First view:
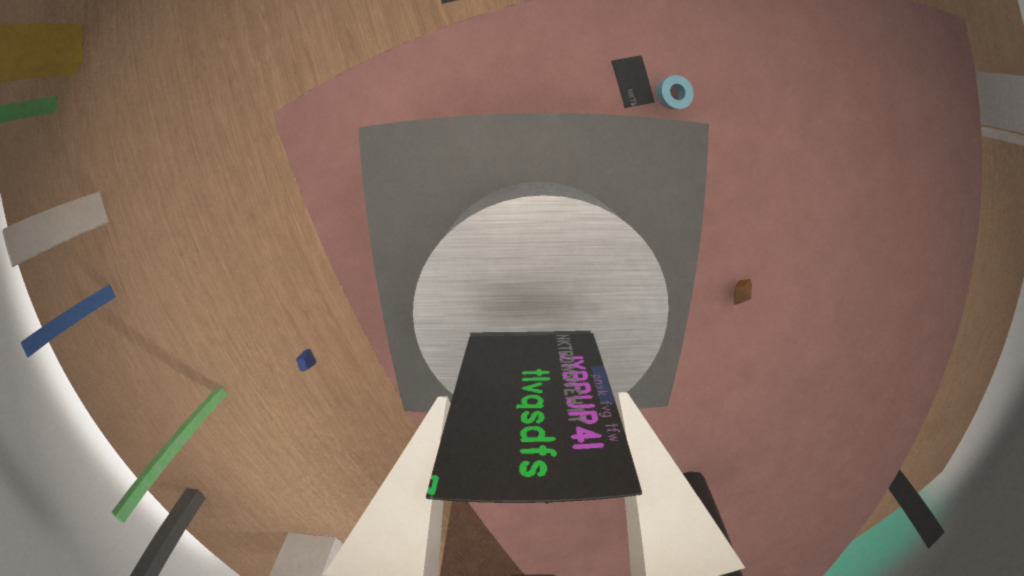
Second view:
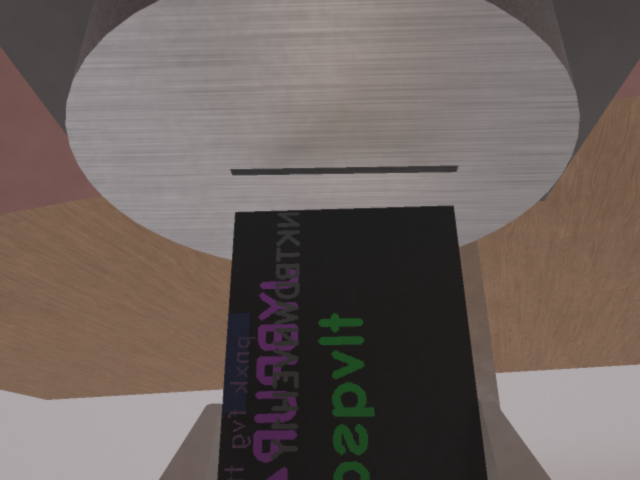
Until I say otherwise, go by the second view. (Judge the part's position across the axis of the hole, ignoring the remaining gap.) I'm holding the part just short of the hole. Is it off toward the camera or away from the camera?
It's off away from the camera.

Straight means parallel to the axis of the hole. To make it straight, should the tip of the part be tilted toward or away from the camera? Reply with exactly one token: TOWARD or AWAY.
AWAY

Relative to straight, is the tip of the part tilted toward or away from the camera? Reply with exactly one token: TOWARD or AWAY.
TOWARD

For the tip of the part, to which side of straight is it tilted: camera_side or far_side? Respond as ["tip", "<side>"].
["tip", "camera_side"]
